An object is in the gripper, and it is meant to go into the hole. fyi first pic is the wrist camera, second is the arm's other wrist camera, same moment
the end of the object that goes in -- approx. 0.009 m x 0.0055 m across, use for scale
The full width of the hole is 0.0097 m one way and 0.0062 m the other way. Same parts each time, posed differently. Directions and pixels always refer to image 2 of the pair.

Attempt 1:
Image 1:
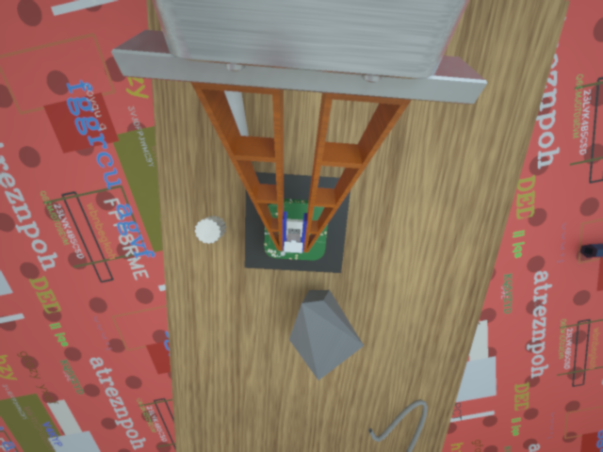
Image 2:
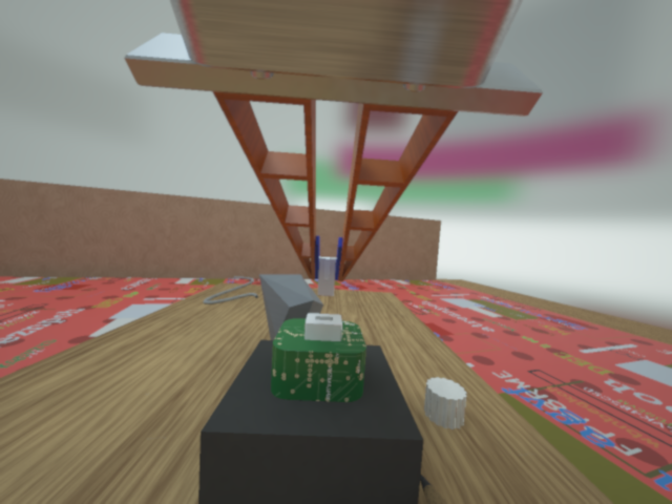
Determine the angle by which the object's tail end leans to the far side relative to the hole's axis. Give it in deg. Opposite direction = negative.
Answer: 0

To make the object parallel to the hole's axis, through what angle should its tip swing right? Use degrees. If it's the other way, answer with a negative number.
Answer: 0

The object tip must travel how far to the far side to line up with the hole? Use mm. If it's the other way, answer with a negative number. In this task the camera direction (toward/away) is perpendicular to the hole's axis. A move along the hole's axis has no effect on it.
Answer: 0.0

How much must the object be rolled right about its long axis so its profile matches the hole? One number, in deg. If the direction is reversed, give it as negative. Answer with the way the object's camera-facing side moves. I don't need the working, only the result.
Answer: 0
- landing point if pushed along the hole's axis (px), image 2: (324, 318)
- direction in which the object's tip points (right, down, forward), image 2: [-0.06, 1.00, 0.07]

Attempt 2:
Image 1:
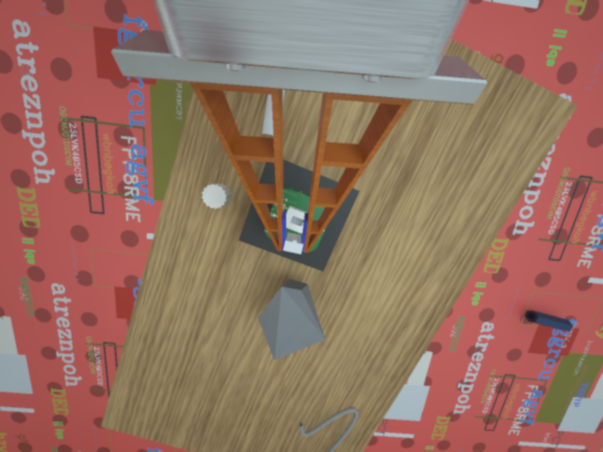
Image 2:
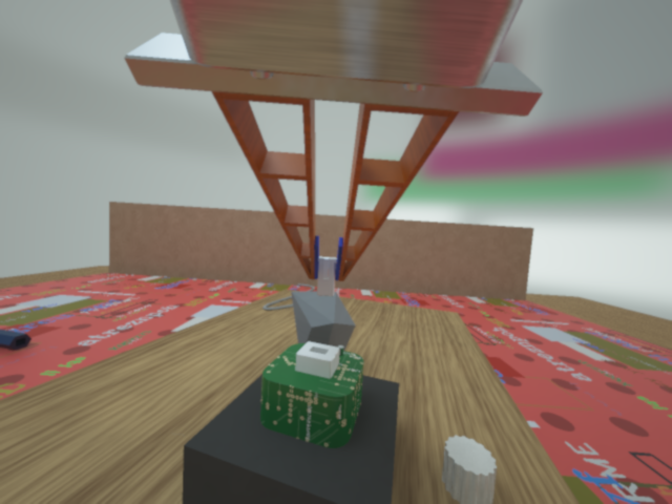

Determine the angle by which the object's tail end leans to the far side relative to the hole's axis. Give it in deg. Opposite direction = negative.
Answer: 0

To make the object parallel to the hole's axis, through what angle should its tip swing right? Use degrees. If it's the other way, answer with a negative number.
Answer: 0

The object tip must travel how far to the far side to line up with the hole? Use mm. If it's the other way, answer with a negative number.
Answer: -5.5

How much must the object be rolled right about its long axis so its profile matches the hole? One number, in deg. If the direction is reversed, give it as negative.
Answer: -8
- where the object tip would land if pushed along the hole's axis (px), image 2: (322, 345)
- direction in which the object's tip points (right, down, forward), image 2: [-0.06, 1.00, 0.07]

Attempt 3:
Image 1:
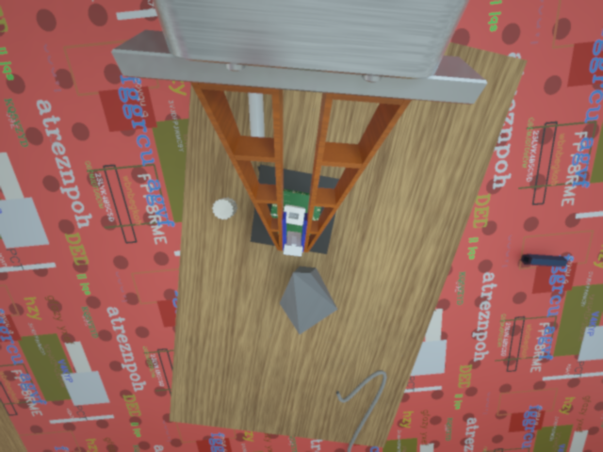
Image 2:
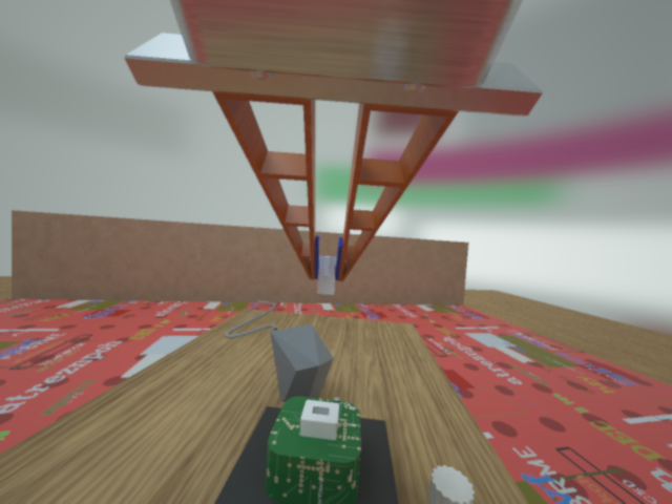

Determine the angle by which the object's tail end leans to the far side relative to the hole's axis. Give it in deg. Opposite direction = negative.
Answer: 10

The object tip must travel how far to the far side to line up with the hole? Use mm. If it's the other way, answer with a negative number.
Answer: -0.3

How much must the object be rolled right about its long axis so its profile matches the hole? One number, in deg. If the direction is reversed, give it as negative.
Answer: -3
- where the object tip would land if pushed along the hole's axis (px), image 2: (318, 410)
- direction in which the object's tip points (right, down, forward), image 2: [-0.06, 0.99, -0.12]
